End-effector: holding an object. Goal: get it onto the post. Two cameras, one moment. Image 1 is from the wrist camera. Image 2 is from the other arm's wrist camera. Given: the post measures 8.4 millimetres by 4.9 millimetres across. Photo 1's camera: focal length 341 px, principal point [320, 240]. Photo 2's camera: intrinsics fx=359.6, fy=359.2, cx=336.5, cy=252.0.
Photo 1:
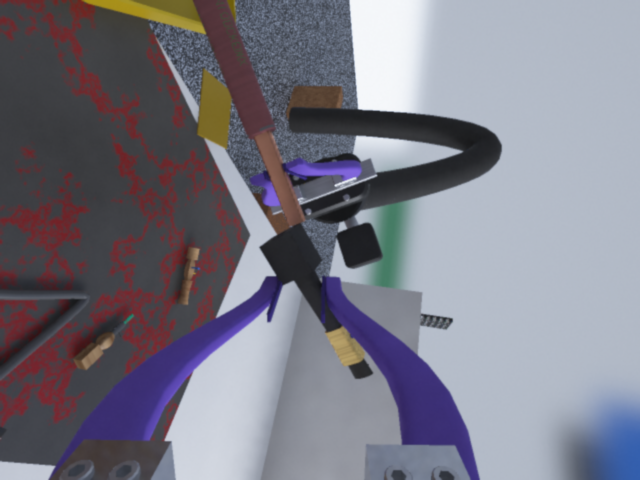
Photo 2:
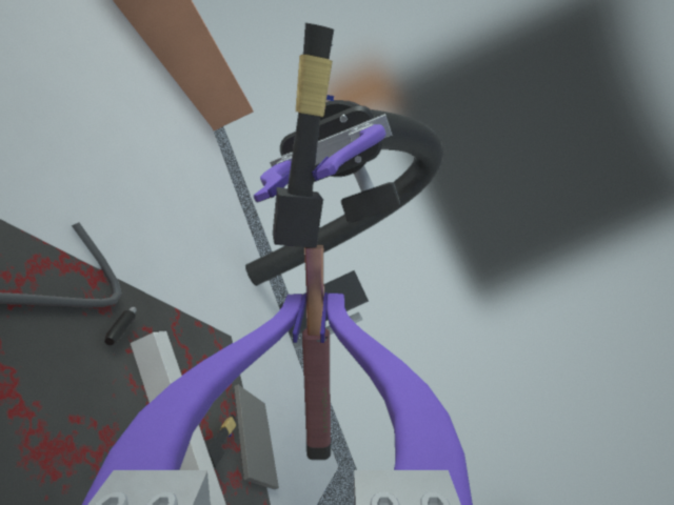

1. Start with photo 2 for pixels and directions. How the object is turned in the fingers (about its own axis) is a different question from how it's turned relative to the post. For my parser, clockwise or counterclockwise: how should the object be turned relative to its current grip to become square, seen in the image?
clockwise
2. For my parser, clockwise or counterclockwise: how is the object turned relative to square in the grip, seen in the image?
counterclockwise
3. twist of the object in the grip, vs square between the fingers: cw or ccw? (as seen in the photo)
ccw
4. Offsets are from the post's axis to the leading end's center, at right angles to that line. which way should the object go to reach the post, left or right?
right
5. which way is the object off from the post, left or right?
left
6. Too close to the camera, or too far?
Too far.
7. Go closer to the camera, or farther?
Closer.
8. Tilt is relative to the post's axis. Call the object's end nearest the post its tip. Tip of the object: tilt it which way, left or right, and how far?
9° to the right
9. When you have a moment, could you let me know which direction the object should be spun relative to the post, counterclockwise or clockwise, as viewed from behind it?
Clockwise
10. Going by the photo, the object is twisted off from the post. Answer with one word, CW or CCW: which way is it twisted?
CCW
